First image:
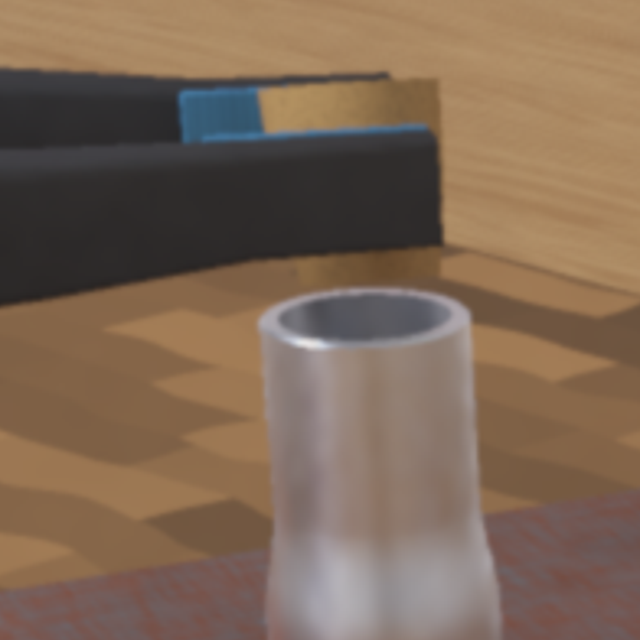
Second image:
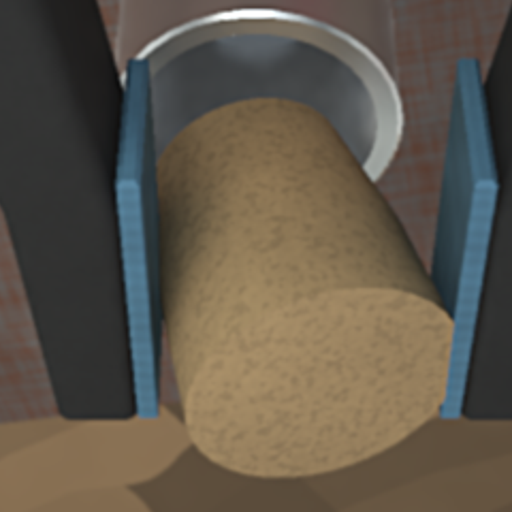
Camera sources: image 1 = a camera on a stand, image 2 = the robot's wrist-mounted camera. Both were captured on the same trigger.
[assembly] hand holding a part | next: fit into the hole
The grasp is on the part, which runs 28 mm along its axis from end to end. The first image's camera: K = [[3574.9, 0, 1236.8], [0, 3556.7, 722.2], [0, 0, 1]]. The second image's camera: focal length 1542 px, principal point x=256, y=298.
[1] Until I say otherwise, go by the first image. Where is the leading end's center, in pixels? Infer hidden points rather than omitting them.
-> x=371, y=280
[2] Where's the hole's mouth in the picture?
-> x=365, y=316
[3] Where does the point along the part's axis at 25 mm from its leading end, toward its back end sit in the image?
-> x=351, y=108
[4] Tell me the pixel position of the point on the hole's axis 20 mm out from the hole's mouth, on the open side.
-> x=356, y=183
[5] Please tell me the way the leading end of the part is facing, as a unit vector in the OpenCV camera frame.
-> [0.07, 0.98, 0.17]
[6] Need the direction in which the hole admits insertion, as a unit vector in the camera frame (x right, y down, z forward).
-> [-0.03, 0.92, 0.39]
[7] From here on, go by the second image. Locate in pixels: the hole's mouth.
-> x=255, y=129
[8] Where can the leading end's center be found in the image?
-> x=248, y=175
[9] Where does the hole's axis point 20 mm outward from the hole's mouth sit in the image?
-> x=255, y=273
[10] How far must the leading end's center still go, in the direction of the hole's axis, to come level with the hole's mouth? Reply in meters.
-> 0.0056 m
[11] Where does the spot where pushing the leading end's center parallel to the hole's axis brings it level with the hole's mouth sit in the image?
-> x=248, y=137
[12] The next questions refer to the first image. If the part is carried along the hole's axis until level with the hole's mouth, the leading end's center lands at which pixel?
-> x=373, y=317
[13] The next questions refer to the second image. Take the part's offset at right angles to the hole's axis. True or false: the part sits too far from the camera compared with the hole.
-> True
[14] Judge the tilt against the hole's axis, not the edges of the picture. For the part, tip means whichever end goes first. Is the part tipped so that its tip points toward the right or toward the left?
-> Its tip points toward the left.
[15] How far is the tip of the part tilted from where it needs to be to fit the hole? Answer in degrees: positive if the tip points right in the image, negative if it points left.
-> -14°
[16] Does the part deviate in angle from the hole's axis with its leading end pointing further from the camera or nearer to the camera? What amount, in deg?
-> further, 1°
